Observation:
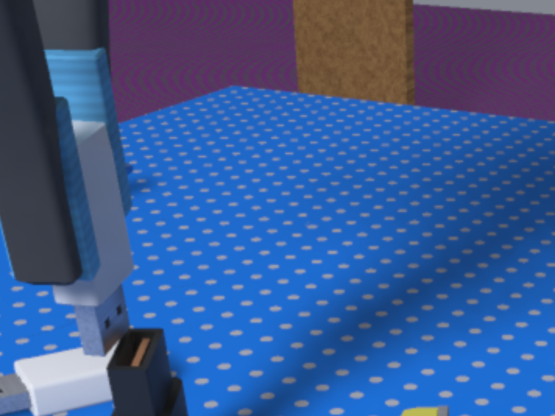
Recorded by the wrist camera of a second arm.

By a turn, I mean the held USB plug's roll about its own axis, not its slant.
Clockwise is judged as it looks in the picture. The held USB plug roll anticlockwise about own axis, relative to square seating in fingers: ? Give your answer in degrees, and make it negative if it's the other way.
-10
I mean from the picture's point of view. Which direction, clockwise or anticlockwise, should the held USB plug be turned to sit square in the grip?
anticlockwise
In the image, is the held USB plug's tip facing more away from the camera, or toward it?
away
